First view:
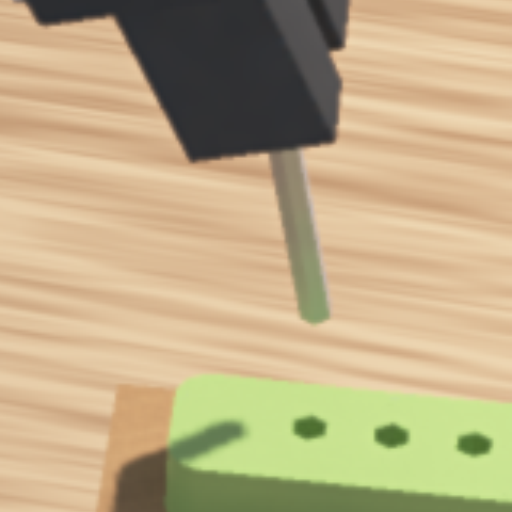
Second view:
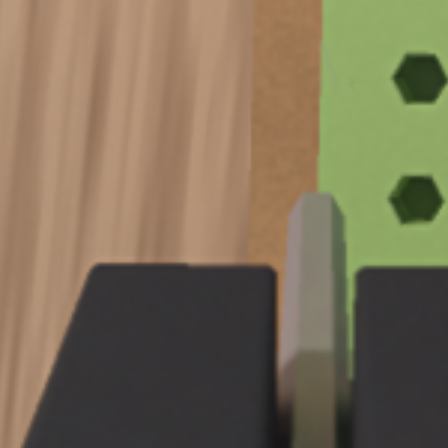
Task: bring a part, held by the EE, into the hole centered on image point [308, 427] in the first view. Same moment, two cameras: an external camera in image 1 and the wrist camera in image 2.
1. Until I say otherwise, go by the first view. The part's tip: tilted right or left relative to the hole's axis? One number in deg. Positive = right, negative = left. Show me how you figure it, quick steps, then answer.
Tip at (316, 313)
20 mm back along its center line: (294, 197)
If it were straight, that would be at (325, 171)
The difference has a component of 29.6 px left
At about 9.52 px/mm, that's 29.6 / 9.52 = 3.1 mm
Its tail end leans asin(3.1 / 20) = 9° that way, so its tip points right
Answer: 9

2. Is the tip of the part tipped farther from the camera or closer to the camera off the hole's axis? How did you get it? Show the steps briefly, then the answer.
If it were straight, the part would be seen about 50° from end-on
It's seen about 39° from end-on
Its tail end leans 50 - 39 = 11° closer to the camera, so its tip points farther from the camera
Answer: Farther

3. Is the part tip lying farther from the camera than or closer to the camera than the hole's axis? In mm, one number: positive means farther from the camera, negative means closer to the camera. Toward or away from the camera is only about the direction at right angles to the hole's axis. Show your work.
Tip at (316, 313), hole at (308, 427)
Gap along the axis ≈ 12.4 mm
Pushed straight in, it lands at (310, 398)
Its miss has a component of 28.6 px farther from the camera
Scale that way ≈ 5.87 px/mm
Offset = 28.6 / 5.87 = 4.9 mm
Answer: 4.9
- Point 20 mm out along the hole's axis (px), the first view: (318, 288)
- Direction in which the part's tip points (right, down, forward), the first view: [0.29, 0.65, 0.70]
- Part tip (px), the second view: (316, 215)
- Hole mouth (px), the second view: (416, 201)
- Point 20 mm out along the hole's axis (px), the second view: (366, 225)
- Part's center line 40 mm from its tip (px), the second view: (314, 404)
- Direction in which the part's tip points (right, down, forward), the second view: [-0.02, -0.27, 0.96]
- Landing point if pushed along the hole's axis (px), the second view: (351, 201)
